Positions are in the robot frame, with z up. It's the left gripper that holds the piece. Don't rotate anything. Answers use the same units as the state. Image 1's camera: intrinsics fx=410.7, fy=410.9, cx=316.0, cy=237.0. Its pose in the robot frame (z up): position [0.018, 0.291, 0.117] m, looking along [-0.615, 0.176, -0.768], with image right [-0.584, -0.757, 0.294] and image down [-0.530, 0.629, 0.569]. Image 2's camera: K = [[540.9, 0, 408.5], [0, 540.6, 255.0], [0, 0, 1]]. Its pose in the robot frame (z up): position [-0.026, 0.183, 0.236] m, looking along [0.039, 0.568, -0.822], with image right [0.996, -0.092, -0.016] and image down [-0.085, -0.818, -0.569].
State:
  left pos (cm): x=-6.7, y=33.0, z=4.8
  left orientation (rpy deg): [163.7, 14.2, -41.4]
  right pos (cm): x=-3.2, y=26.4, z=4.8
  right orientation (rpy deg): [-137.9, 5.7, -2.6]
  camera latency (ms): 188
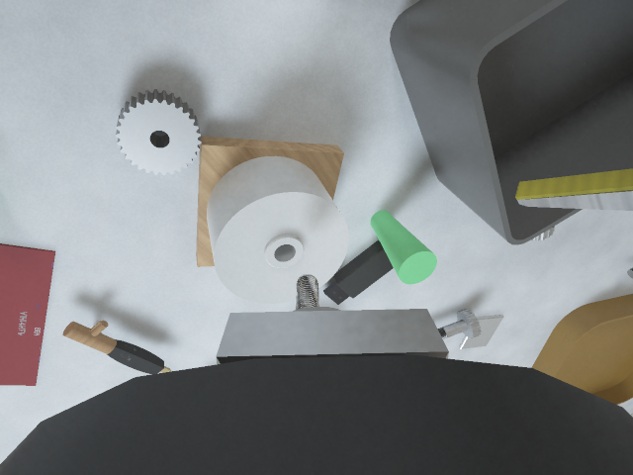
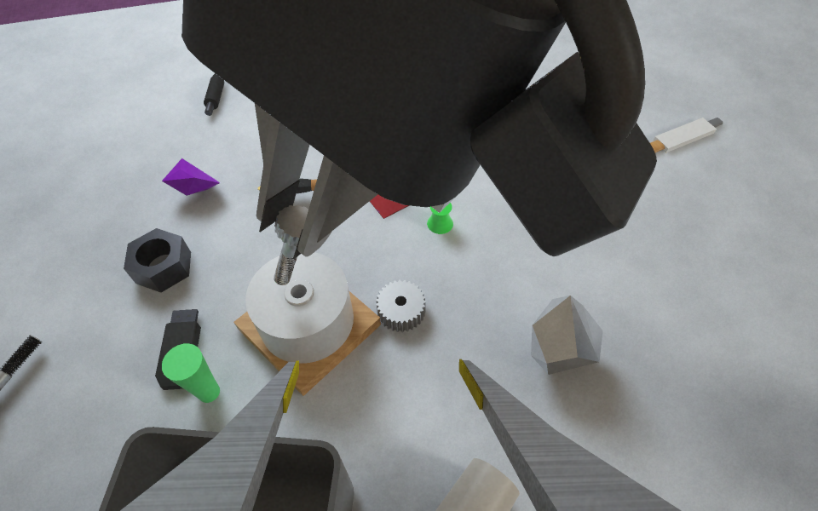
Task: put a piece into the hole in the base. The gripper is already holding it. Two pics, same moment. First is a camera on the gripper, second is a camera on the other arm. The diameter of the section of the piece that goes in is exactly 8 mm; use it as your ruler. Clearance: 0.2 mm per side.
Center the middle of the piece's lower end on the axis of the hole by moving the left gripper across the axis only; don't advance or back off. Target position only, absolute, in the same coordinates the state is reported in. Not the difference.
x=-6.1, y=33.1, z=4.8
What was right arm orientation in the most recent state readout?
[-137.9, 5.7, -2.6]
